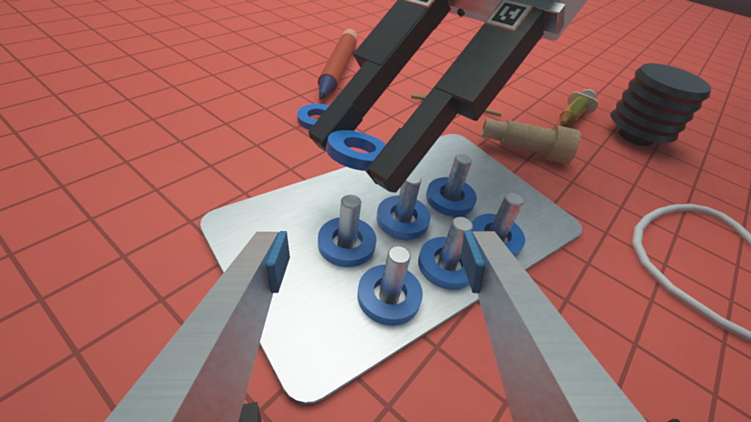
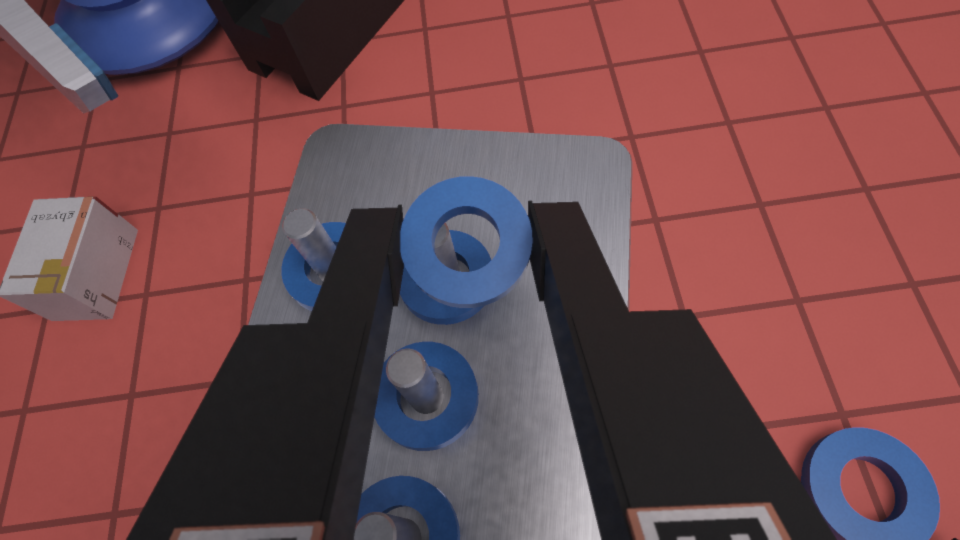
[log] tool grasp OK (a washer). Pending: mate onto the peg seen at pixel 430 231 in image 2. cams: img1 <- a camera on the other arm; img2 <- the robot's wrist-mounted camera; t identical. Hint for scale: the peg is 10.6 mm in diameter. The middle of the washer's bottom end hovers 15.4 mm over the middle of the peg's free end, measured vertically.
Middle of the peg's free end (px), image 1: (351, 200)
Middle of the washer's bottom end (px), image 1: (357, 155)
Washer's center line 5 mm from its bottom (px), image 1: (359, 146)
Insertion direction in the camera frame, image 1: [-0.12, 0.72, 0.69]
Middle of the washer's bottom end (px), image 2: (467, 245)
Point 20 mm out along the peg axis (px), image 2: (418, 194)
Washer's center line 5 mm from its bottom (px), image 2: (465, 239)
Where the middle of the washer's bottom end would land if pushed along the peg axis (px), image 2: (473, 271)
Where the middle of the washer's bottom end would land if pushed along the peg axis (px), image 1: (354, 178)

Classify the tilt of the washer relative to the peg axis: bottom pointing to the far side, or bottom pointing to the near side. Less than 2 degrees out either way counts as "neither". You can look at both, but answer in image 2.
Far side

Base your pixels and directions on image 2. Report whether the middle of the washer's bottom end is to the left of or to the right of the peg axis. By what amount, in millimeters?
9 mm right

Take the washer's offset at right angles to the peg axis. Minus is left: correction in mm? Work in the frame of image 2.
-9 mm

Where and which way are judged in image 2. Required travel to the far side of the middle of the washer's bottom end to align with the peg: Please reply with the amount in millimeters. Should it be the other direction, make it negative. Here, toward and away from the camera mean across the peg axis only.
+16

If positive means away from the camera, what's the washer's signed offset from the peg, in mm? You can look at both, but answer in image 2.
-16 mm

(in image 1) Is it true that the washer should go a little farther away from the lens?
No

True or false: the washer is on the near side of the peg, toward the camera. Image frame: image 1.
False

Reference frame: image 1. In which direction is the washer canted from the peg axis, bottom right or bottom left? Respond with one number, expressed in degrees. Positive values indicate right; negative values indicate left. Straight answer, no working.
-7

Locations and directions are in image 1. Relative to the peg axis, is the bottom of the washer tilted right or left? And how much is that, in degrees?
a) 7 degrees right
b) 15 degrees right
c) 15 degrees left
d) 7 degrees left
d
